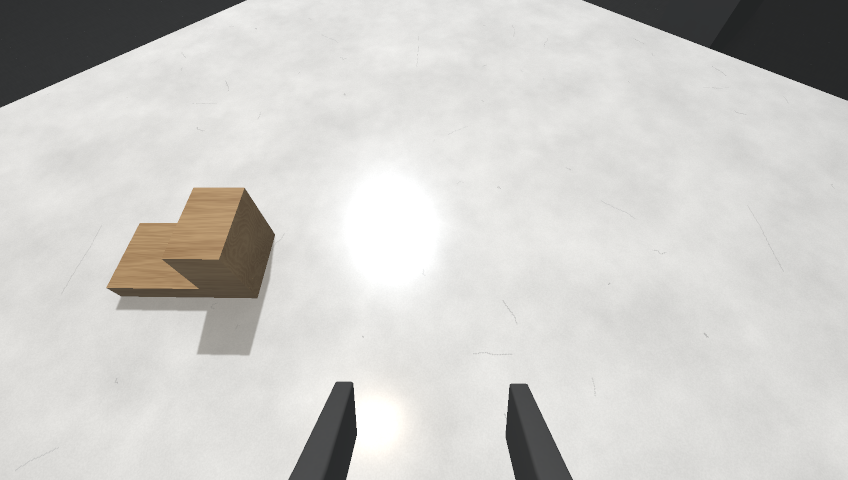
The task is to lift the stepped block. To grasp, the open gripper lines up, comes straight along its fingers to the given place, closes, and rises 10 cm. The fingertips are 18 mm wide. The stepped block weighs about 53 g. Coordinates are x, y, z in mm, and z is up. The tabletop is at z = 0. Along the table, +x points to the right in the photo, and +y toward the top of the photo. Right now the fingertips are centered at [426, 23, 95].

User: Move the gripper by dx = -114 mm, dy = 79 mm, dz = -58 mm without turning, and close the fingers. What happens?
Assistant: It's held firmly, and lifts cleanly.

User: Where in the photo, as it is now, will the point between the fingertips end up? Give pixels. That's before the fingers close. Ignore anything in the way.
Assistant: [206, 258]

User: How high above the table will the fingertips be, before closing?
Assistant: 38 mm
